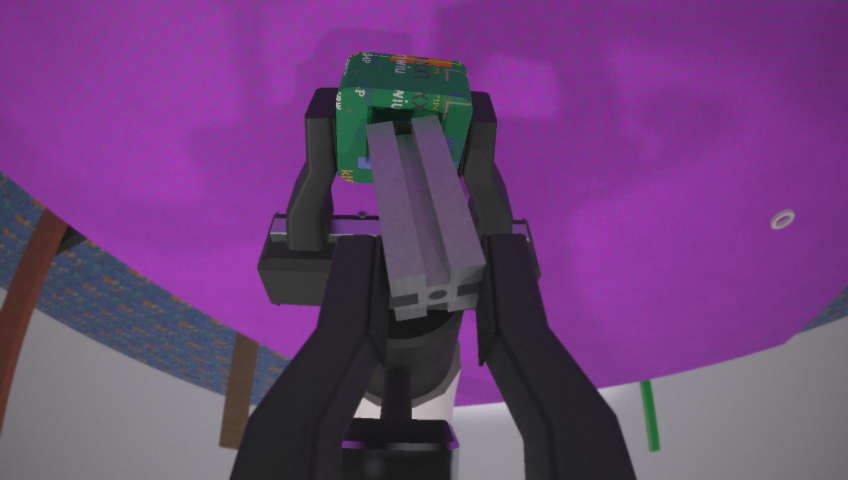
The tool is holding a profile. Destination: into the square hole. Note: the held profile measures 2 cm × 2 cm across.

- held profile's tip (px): [403, 146]
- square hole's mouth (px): [404, 139]
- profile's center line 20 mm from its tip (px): [415, 196]
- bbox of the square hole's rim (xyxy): [369, 108, 443, 166]
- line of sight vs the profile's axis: 42.2°
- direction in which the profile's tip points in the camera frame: [-0.18, -0.80, 0.57]
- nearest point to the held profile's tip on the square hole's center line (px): [403, 146]
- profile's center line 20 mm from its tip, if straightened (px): [400, 197]
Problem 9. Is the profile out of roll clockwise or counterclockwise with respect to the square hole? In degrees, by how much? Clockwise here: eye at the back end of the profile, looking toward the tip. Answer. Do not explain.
8.3° counterclockwise
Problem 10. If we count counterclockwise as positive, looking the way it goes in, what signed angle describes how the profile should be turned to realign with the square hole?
-8.3°
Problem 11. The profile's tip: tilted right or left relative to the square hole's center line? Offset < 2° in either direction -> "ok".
left
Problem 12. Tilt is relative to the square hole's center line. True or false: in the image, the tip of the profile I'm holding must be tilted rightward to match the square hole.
True
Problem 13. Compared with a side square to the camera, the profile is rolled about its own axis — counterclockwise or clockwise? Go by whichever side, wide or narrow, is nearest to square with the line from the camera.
clockwise
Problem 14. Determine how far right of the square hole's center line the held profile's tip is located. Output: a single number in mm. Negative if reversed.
-0.1
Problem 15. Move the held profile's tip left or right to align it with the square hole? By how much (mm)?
0.1 mm right
